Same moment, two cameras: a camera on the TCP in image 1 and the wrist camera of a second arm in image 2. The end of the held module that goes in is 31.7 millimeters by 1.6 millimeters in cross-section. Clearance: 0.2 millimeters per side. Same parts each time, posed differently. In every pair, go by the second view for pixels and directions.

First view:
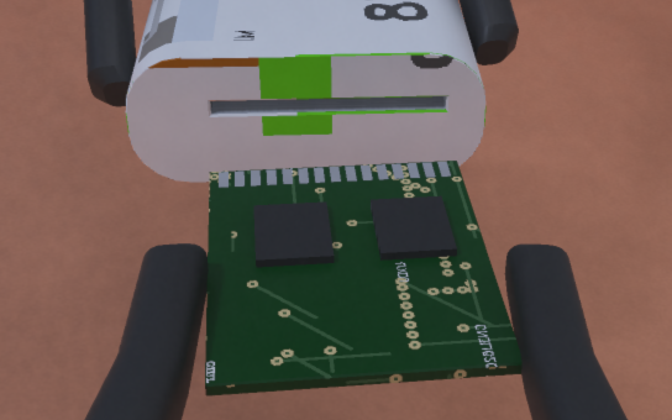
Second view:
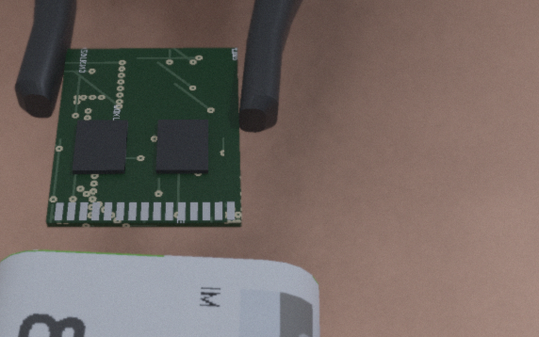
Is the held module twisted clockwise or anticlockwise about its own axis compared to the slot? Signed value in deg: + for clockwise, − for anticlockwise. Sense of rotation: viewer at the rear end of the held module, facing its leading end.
0
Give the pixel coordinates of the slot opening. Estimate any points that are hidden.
(137, 281)

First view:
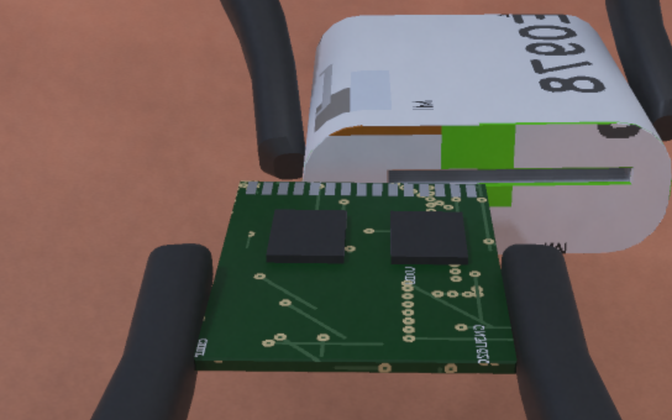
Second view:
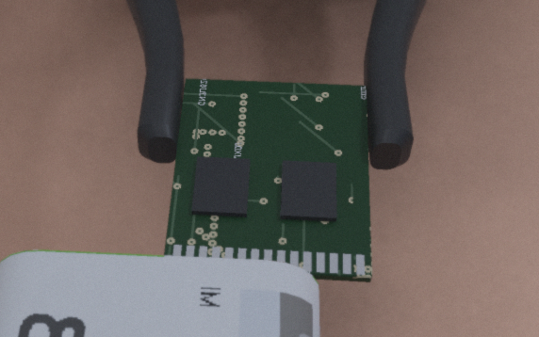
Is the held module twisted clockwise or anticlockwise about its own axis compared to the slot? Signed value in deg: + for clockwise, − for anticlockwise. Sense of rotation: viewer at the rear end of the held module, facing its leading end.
1
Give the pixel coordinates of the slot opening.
(137, 281)

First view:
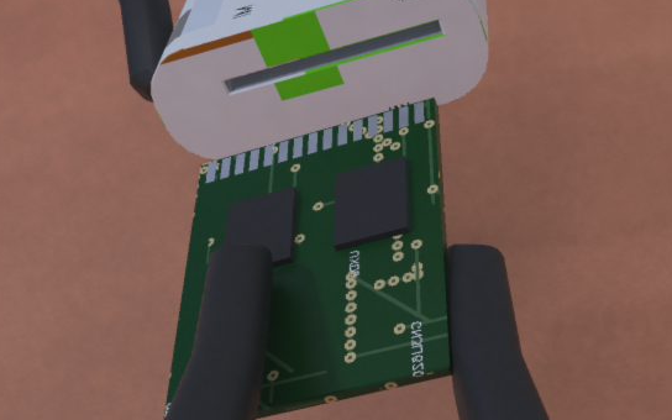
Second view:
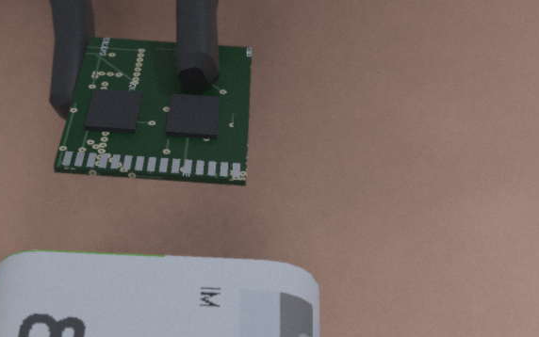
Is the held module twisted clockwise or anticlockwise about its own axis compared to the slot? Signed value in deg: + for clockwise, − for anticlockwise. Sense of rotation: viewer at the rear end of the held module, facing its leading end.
-2
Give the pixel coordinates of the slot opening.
(137, 281)

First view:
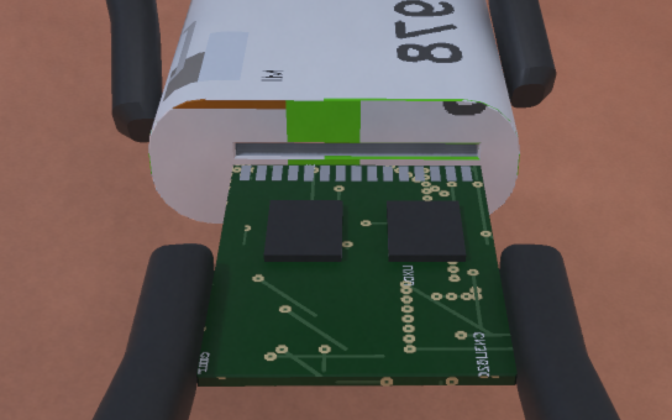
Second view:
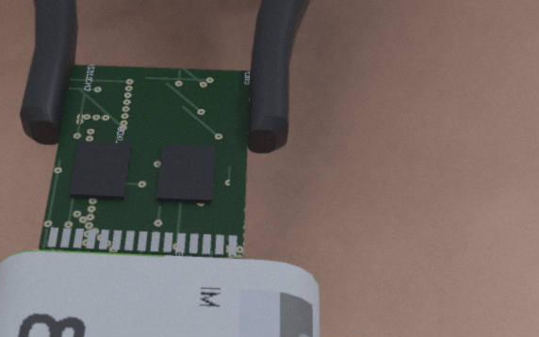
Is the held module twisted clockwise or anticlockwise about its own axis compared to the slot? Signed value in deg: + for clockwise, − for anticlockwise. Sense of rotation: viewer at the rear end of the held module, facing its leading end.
0
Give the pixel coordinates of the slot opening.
(137, 281)

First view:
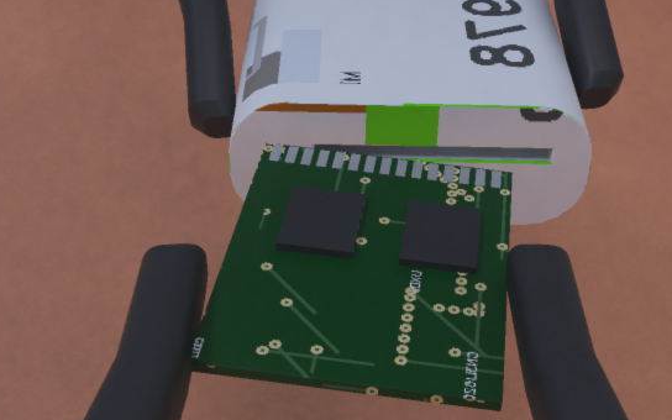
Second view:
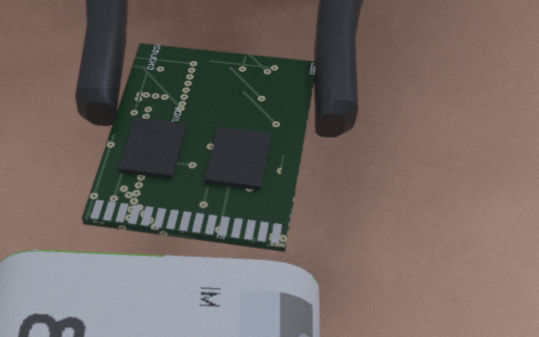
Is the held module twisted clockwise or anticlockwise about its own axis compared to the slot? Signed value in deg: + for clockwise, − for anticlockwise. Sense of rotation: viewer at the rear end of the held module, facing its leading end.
2
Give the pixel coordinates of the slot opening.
(137, 281)

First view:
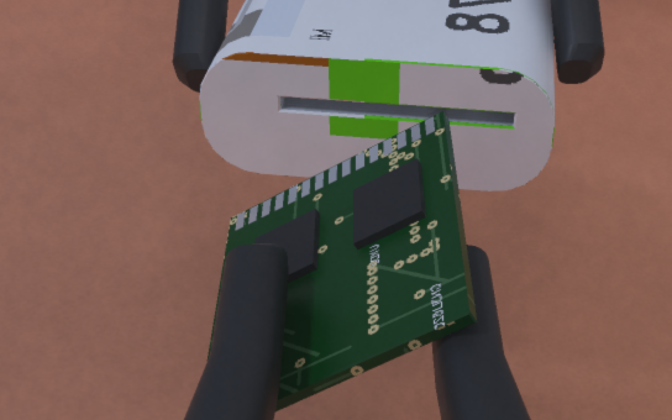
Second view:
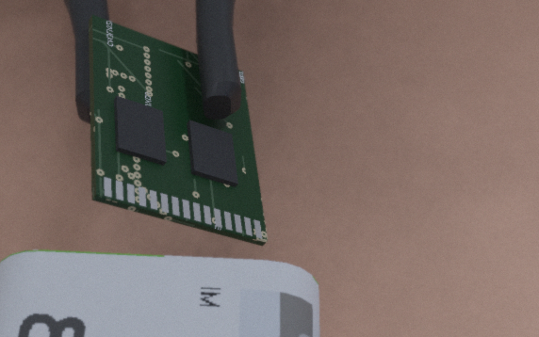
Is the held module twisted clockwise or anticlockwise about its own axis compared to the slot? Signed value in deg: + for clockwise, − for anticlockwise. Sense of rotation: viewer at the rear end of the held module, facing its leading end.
-31
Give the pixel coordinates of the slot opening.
(137, 281)
